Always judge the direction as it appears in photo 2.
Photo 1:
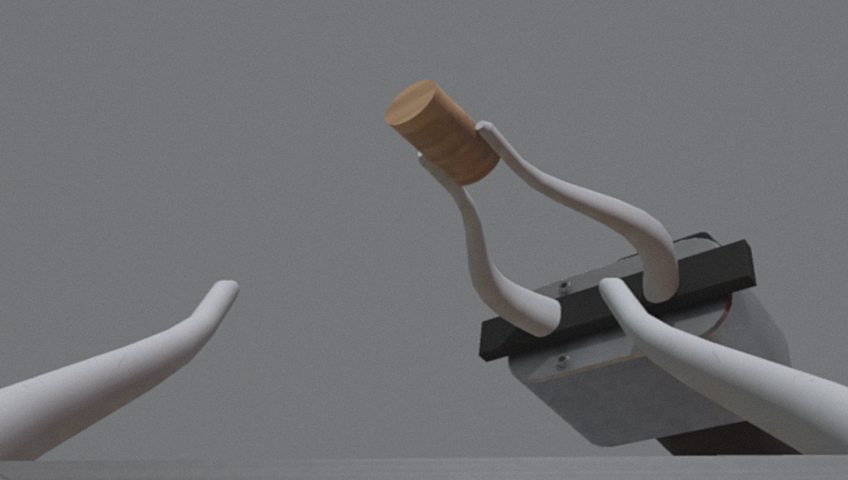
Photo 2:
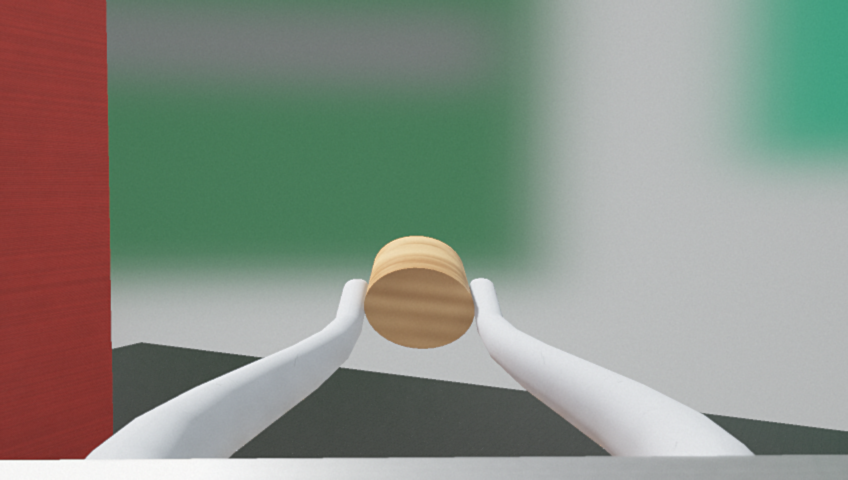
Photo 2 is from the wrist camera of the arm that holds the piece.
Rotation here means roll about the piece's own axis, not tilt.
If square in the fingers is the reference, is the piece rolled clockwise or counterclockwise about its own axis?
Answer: clockwise

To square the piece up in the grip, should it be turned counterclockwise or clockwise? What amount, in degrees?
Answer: counterclockwise, 6.7°
